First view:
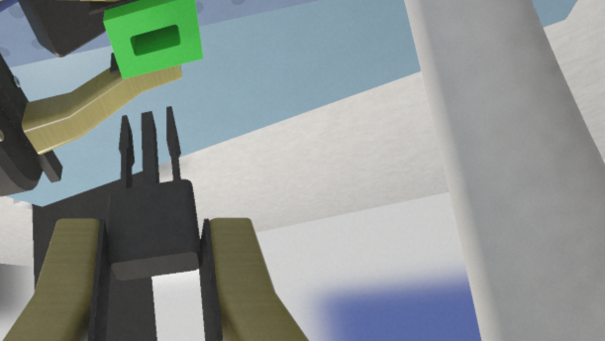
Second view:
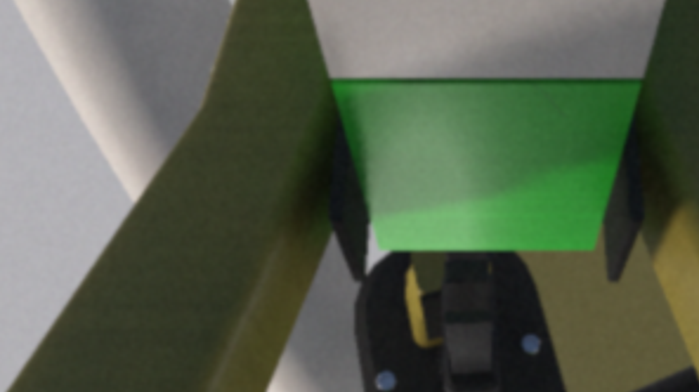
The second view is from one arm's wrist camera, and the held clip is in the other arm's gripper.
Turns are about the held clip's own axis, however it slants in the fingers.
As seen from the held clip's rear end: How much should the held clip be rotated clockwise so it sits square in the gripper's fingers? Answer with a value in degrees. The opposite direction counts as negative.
+11

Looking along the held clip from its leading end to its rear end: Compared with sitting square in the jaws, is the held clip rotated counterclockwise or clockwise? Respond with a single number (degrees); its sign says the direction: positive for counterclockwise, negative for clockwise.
-11

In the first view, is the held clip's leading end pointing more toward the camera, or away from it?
Away
